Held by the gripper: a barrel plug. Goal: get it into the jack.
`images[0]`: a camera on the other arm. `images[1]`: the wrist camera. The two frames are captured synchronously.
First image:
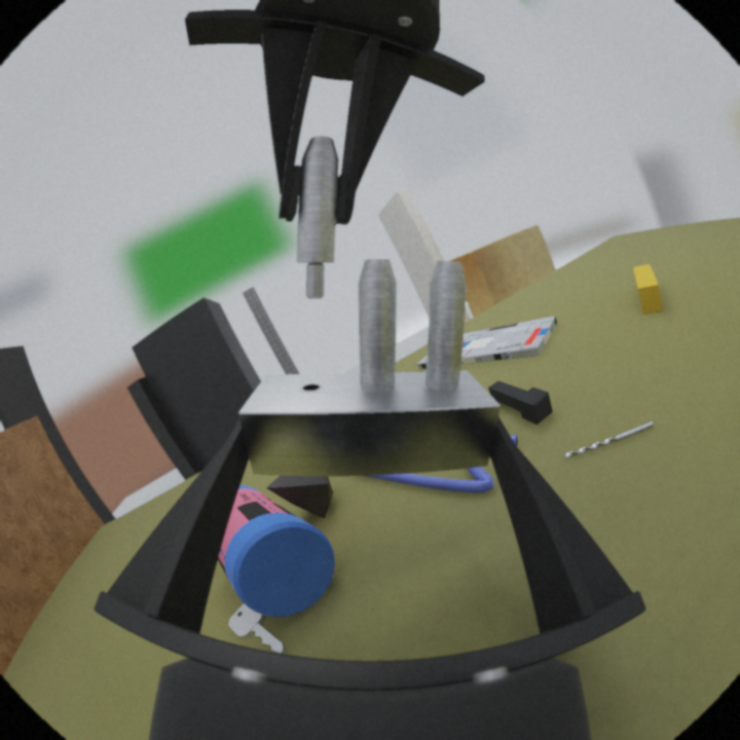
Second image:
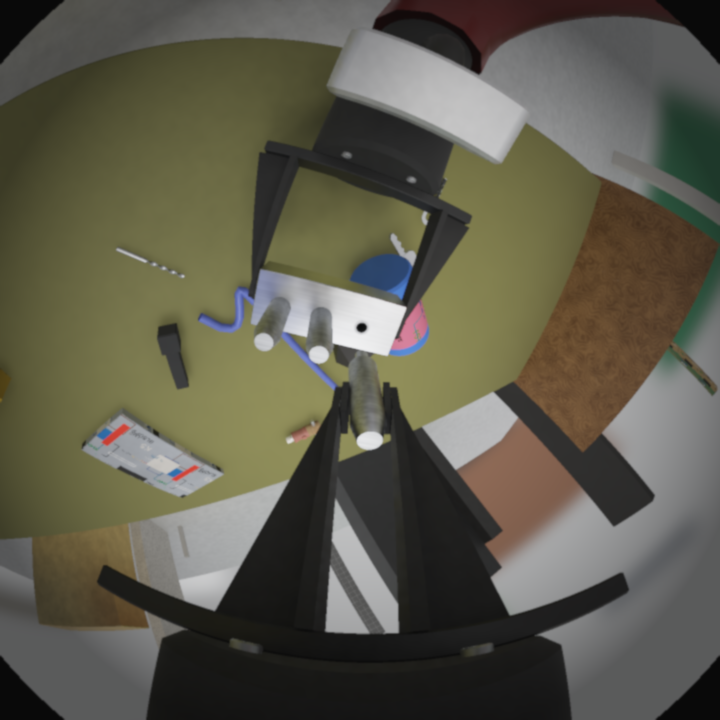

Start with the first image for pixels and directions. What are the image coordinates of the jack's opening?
(311, 387)
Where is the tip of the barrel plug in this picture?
(314, 298)
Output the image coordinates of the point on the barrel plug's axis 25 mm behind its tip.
(317, 216)
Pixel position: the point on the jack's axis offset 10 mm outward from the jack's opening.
(308, 358)
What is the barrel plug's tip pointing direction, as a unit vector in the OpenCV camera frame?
[-0.04, 0.95, 0.32]
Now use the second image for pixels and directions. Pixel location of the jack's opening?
(361, 327)
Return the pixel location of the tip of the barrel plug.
(361, 354)
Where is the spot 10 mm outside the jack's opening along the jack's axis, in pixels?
(363, 335)
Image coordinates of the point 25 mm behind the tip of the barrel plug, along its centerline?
(364, 388)
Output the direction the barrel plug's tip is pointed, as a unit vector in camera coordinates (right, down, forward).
[-0.04, -0.50, 0.86]
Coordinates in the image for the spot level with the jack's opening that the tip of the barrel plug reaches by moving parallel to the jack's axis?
(355, 328)
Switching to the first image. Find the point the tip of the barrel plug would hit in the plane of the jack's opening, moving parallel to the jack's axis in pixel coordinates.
(320, 385)
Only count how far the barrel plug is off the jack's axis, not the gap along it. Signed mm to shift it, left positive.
3.0 mm
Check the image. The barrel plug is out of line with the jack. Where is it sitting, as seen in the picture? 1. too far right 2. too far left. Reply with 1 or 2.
1
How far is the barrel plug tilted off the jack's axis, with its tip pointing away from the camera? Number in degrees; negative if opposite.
-1.1
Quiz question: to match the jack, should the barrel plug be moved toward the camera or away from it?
Toward it
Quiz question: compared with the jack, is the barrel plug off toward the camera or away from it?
Away from it
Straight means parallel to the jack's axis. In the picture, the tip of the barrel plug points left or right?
left
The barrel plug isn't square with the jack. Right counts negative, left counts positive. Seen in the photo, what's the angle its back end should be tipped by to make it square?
2.9°
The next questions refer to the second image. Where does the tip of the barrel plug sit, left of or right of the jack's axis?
left
